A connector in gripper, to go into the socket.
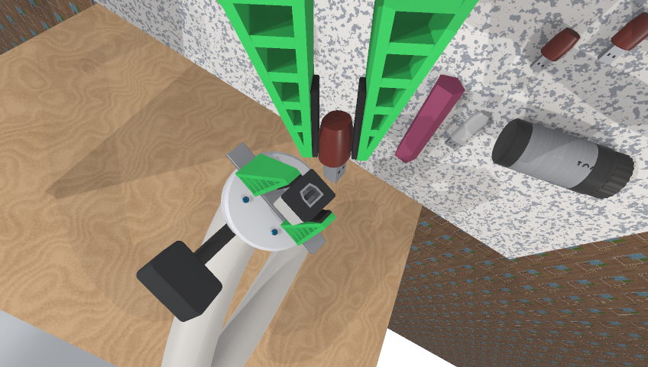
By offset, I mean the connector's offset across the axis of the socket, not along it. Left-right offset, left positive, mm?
-2.2 mm
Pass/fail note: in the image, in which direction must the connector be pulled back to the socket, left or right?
Left
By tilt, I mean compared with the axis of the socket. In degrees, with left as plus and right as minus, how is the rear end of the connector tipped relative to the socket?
+15°
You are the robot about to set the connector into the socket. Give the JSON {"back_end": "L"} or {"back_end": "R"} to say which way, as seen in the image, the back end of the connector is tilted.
{"back_end": "L"}
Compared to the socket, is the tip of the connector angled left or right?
Right.
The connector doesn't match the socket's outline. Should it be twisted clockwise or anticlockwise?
clockwise
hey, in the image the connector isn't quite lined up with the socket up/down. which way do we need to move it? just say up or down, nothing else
down
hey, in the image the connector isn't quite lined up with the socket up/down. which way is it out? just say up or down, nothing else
up
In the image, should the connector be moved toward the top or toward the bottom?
Bottom
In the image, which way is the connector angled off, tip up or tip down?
Tip down
